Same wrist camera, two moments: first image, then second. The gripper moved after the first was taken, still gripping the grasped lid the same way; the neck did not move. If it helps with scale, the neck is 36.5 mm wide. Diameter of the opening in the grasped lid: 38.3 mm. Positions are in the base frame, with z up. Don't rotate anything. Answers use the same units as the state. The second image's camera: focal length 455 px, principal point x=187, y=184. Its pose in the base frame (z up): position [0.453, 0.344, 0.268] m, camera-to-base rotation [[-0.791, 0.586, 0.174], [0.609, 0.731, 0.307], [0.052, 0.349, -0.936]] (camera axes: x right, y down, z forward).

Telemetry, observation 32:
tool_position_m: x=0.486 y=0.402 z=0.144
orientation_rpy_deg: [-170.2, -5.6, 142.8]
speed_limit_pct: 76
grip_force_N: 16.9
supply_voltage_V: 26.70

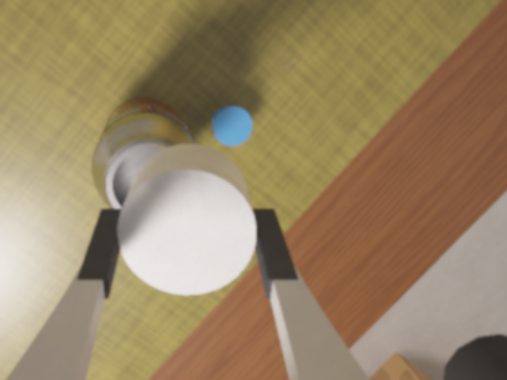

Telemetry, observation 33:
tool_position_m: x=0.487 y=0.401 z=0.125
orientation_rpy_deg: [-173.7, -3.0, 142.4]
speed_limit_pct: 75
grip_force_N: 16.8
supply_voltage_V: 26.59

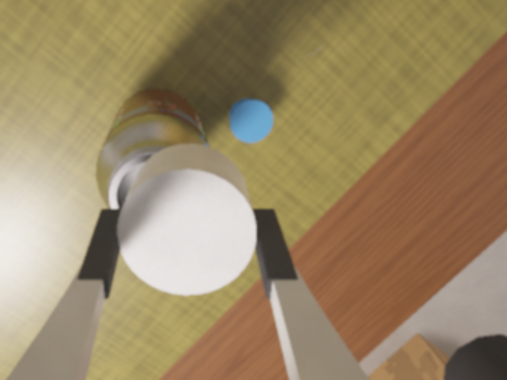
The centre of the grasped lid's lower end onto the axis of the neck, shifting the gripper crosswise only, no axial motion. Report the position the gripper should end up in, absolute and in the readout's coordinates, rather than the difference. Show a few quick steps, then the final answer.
Now at x=0.487 y=0.401 z=0.125
Move by x=0.012 y=-0.006 z=0.000
x: 0.487 + 0.012 = 0.499
y: 0.401 - 0.006 = 0.395
z: 0.125 + 0.000 = 0.125
Answer: x=0.499 y=0.395 z=0.125

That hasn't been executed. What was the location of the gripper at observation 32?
x=0.486 y=0.402 z=0.144

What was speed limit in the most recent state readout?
75%
